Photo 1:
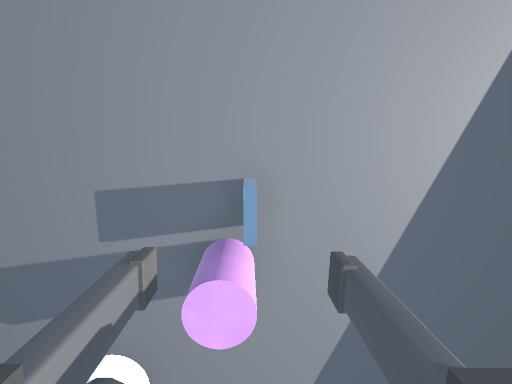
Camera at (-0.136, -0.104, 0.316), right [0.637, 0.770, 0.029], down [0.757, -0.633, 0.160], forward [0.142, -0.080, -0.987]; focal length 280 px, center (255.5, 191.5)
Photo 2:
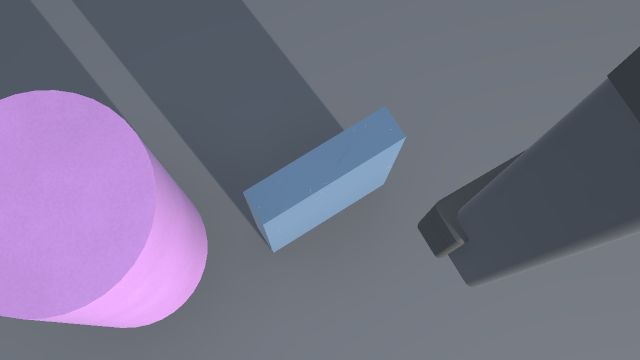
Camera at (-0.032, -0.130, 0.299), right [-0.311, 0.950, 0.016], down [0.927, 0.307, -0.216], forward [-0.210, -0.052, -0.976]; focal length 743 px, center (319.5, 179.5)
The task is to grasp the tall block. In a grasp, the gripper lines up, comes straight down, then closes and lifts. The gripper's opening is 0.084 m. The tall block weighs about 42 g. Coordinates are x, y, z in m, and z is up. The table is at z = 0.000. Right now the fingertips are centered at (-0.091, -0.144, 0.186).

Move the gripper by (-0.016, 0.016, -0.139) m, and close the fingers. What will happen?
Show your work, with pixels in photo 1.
Open fingertips: (203, 184) and (290, 186)
Their height above the table: 0.047 m
Way in: clear.
The fingers overlap it by 0.025 m from their tips.
Width at the pads: 0.012 m
Once gripped, the pads press on it head-on.
Weight: about 42 g
Center of mass: (249, 208), 0.023 m horizontally from the middle of where it's gripped
The pads can hold that.
Answer: It's held firmly, and lifts cleanly.

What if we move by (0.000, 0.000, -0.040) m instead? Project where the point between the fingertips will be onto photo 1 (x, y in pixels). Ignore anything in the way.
(245, 242)

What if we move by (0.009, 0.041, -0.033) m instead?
(305, 215)

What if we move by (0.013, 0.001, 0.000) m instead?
(262, 288)

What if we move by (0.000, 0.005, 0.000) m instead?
(252, 264)

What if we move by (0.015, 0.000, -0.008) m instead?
(262, 284)

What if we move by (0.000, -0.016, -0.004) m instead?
(219, 286)

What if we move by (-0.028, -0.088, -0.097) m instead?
(143, 260)
